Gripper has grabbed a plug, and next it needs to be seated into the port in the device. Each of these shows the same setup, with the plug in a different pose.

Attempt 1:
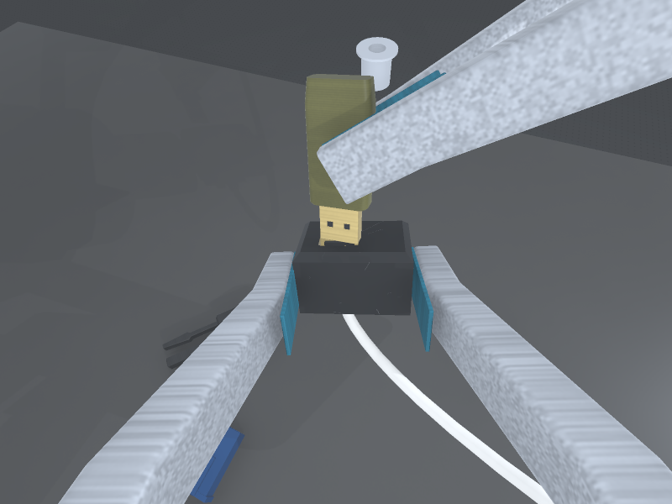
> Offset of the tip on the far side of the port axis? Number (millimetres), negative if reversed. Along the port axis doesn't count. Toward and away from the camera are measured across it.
-1.9
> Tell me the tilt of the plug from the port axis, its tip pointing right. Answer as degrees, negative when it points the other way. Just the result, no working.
-3
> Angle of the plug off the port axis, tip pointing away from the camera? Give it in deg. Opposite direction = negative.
0
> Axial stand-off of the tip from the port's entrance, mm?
2.2 mm

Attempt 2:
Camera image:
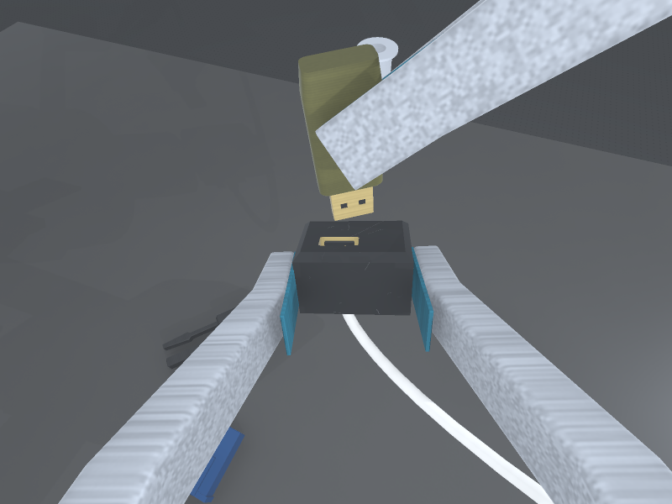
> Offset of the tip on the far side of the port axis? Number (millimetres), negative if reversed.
-0.6
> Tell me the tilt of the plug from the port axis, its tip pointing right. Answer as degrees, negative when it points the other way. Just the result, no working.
3
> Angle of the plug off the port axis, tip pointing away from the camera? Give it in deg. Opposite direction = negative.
20
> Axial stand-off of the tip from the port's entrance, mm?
10.5 mm

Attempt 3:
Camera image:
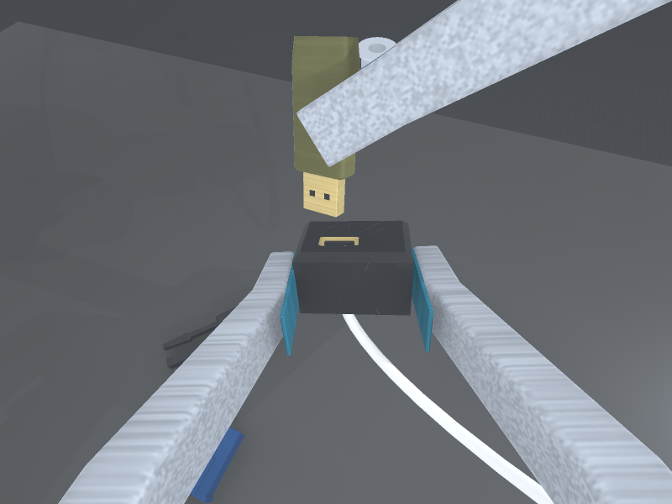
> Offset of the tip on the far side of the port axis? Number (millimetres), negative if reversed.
0.8
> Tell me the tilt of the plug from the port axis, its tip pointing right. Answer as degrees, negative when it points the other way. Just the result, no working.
-5
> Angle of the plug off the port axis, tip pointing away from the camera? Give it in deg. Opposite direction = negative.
-4
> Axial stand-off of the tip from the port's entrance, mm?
10.8 mm
